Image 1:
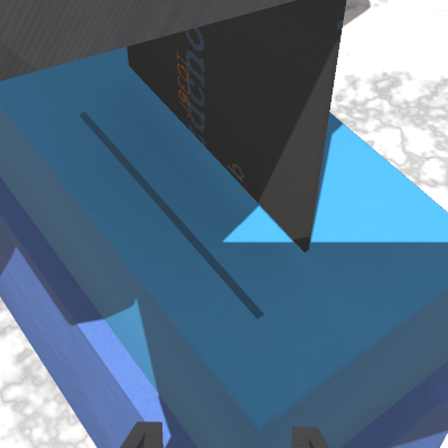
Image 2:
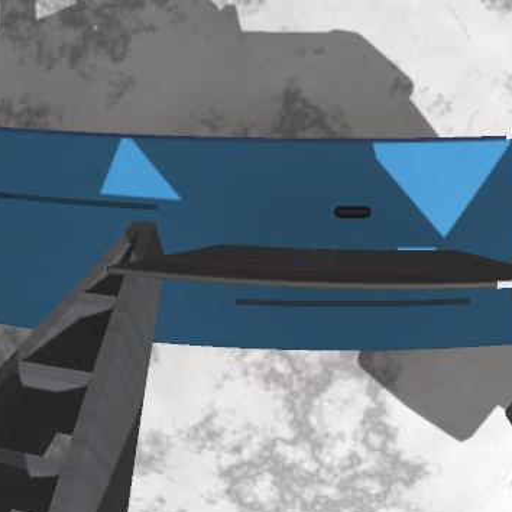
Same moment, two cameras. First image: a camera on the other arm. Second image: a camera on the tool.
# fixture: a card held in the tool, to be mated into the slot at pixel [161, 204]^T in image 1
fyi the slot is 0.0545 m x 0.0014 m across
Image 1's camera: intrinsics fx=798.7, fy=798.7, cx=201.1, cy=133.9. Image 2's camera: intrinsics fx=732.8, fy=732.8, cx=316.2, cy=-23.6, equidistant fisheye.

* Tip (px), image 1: (209, 149)
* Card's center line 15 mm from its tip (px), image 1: (208, 89)
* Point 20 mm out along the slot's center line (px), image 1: (155, 125)
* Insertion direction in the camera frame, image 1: [0.01, 0.67, 0.74]
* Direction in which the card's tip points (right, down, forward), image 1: [0.01, 0.67, 0.74]
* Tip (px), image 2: (338, 251)
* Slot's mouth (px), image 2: (352, 304)
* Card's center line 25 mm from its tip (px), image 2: (338, 256)
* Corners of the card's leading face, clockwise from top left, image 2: (227, 244), (450, 249), (450, 253), (227, 248)
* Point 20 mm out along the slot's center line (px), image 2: (354, 315)
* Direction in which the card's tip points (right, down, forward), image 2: [0.03, 0.32, 0.95]
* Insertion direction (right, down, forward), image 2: [0.03, 0.32, 0.95]
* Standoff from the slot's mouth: 3 mm
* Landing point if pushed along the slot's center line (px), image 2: (338, 250)
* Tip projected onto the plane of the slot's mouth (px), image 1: (209, 159)
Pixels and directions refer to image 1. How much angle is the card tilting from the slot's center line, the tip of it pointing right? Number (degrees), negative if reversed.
0
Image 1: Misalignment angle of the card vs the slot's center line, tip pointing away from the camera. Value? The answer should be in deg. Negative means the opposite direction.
0
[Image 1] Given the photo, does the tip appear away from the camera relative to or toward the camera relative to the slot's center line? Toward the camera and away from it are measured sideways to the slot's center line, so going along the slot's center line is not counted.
Away
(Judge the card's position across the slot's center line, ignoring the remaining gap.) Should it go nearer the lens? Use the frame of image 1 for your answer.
Yes
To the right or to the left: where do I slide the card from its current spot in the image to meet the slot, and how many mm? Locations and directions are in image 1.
To the left, 9 mm
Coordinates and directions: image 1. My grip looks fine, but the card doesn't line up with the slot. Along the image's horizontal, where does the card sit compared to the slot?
To the right of it.
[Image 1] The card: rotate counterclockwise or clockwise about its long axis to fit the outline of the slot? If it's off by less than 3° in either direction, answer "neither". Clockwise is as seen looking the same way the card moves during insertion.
neither
